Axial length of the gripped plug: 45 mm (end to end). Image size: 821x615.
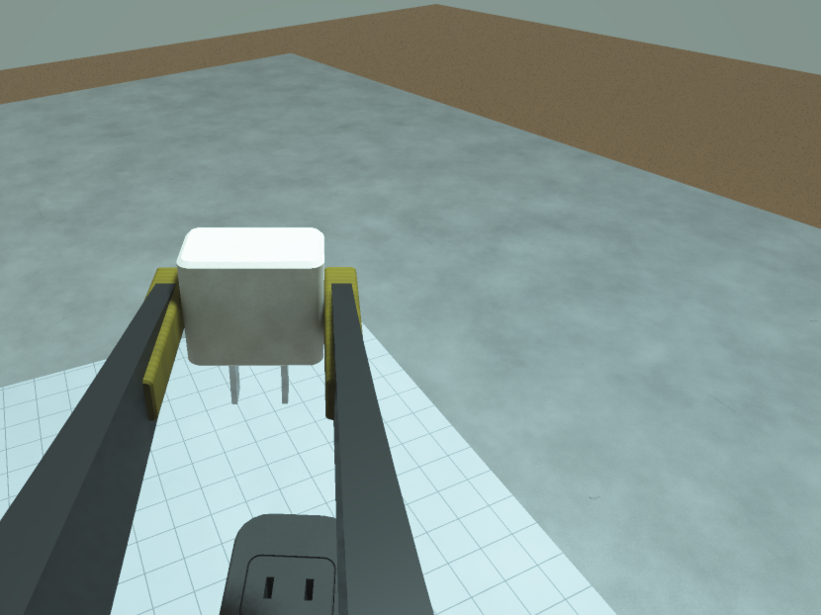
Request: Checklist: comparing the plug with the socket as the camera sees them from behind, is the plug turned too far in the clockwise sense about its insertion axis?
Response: No

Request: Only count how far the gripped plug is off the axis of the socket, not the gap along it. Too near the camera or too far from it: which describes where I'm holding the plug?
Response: Too far from it.

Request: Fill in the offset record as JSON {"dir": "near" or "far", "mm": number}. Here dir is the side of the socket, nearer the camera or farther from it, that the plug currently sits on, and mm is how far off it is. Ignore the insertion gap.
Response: {"dir": "far", "mm": 2.4}

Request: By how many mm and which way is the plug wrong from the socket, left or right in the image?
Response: 3.8 mm left

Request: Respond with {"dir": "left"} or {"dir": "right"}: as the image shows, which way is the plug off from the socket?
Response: {"dir": "left"}
